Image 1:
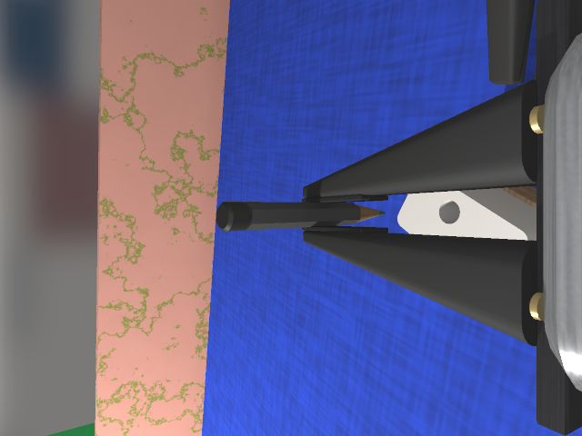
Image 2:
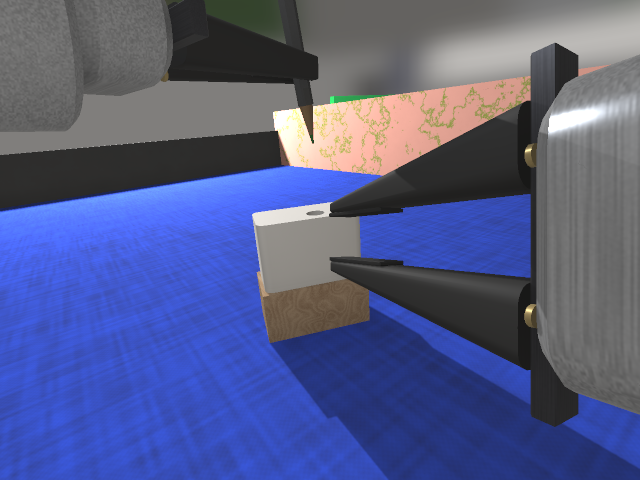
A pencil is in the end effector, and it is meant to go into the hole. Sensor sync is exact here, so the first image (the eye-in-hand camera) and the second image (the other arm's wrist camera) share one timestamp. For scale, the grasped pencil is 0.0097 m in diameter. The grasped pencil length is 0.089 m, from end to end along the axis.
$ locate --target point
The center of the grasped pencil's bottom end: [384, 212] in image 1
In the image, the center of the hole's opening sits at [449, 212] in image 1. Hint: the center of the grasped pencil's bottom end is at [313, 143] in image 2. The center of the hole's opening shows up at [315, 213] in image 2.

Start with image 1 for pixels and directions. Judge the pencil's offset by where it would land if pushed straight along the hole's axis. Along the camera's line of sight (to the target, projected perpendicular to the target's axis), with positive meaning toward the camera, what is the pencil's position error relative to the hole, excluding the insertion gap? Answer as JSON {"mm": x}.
{"mm": -3.1}
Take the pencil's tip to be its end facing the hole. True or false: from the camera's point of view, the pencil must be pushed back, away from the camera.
False
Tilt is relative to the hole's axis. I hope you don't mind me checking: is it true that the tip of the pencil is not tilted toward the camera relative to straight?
Yes
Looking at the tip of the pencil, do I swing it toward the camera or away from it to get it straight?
Toward
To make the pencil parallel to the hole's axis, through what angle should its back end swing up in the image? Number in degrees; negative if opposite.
+1
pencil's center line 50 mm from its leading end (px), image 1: [308, 214]
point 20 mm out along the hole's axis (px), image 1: [424, 212]
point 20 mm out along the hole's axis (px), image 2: [313, 183]
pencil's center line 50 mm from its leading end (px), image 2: [297, 56]
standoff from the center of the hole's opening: 45.2 mm
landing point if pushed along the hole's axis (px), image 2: [318, 211]
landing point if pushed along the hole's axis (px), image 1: [444, 212]
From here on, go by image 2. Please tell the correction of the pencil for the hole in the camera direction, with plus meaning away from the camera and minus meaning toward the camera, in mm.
-2.3 mm
